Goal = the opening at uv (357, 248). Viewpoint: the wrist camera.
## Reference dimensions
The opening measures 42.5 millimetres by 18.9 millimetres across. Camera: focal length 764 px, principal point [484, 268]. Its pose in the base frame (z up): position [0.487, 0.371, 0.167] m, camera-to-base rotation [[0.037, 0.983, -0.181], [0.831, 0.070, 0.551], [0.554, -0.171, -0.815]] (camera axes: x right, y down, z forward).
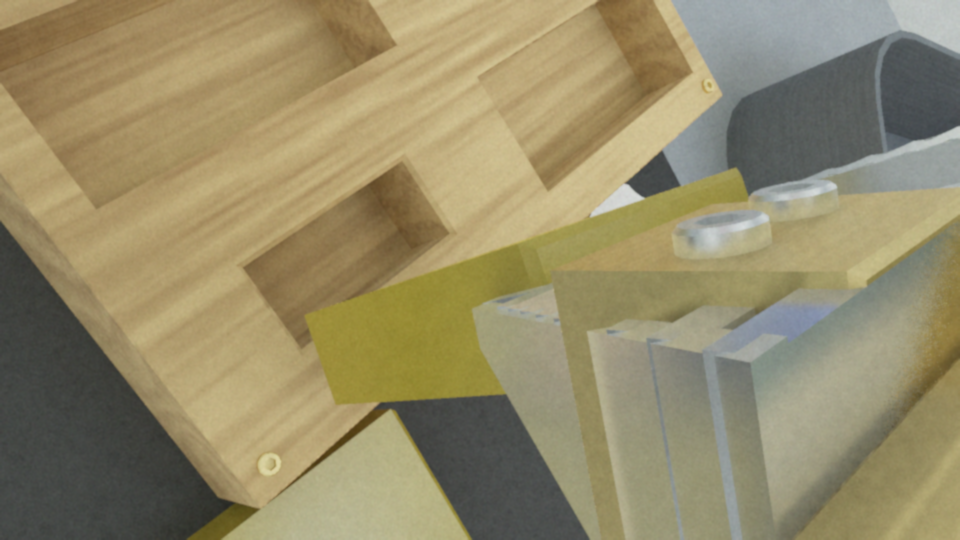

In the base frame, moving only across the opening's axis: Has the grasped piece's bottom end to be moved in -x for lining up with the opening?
yes
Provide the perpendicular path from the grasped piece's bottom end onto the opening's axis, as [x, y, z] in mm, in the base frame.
[-16.6, -5.3, 0.0]
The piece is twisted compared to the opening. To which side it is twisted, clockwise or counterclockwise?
Clockwise
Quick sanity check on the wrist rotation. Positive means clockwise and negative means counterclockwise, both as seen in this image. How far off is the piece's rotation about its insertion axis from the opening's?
17°
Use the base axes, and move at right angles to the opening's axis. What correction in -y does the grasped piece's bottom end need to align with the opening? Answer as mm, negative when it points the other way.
5.3
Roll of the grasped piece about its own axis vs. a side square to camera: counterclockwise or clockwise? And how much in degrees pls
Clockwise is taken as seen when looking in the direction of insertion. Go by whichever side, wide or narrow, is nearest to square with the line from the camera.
counterclockwise, 7°
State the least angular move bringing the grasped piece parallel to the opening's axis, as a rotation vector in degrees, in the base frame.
[0, 0, 0]
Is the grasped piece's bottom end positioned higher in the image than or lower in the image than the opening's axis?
lower
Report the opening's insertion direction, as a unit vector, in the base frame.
[0.00, 0.00, -1.00]
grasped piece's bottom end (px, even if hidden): [412, 323]
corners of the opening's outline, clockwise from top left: [243, 266], [404, 159], [452, 232], [303, 349]
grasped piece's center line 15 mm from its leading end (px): [453, 314]
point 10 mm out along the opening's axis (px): [379, 238]
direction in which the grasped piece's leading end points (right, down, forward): [-0.55, 0.17, 0.81]
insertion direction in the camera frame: [-0.55, 0.17, 0.81]
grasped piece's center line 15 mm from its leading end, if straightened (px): [454, 314]
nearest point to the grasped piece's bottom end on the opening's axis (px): [385, 235]
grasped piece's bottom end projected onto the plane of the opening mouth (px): [381, 330]
